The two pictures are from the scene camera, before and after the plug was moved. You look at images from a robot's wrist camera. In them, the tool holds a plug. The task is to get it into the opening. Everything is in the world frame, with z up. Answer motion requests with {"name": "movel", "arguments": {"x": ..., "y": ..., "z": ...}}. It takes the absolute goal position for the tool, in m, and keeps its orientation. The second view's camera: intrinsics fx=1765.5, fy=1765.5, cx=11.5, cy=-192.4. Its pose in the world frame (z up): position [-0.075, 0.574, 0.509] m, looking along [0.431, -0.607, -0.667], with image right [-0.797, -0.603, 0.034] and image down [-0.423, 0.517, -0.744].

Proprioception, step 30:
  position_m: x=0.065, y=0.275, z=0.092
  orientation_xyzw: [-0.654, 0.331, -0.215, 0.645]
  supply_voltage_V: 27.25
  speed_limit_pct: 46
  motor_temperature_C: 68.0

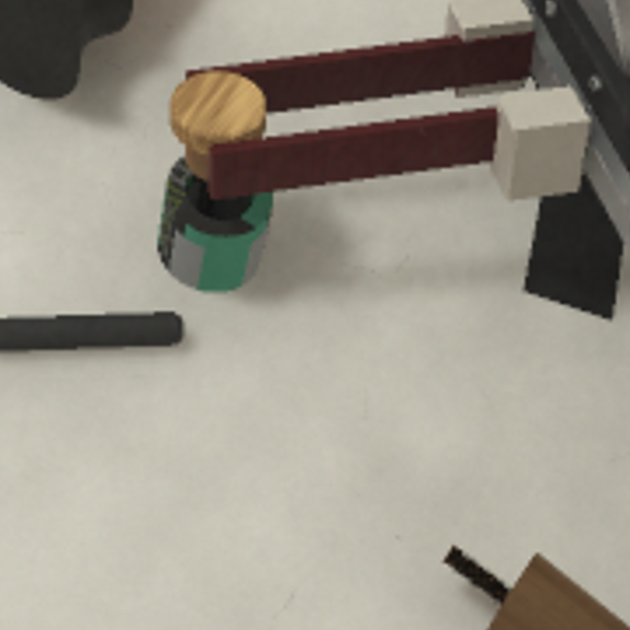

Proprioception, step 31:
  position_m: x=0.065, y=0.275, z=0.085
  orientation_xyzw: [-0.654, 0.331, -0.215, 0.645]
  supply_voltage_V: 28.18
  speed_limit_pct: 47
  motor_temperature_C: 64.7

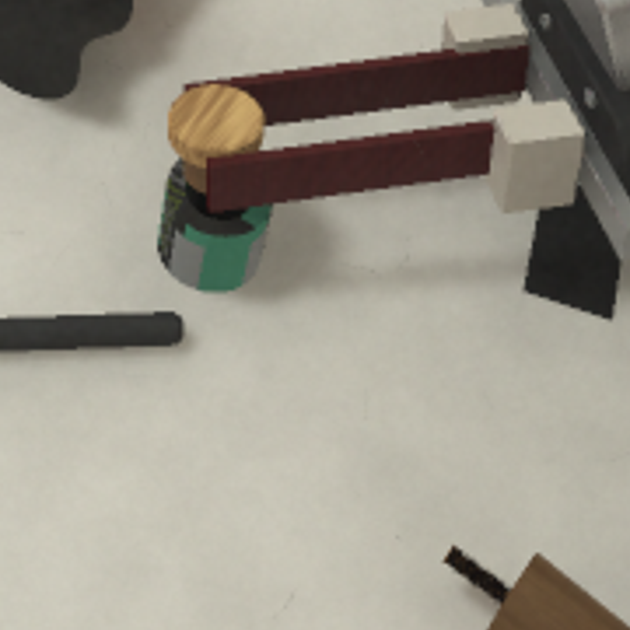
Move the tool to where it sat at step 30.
{"name": "movel", "arguments": {"x": 0.065, "y": 0.275, "z": 0.092}}
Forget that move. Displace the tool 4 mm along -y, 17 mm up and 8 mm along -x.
{"name": "movel", "arguments": {"x": 0.057, "y": 0.271, "z": 0.102}}
